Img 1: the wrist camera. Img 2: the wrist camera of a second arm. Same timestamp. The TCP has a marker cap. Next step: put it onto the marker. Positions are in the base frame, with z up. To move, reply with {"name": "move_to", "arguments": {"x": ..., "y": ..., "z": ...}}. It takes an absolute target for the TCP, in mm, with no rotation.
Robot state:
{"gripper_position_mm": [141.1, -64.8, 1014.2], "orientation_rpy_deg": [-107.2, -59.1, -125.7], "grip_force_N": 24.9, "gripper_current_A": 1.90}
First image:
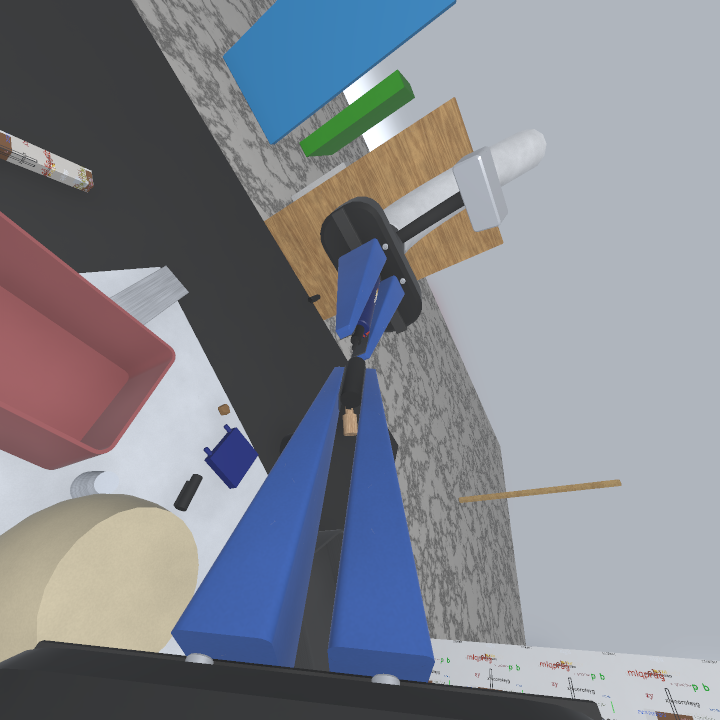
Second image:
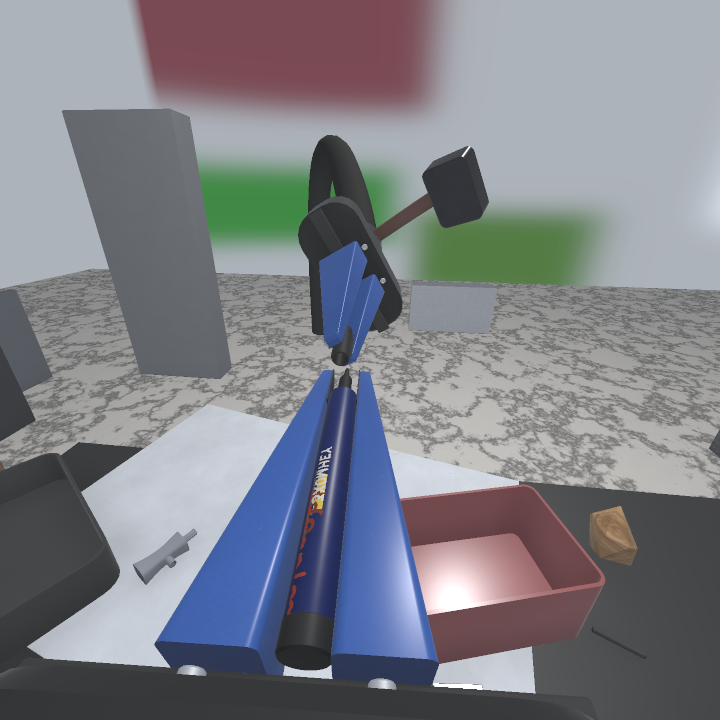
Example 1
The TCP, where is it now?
[141.1, -64.8, 1014.2]
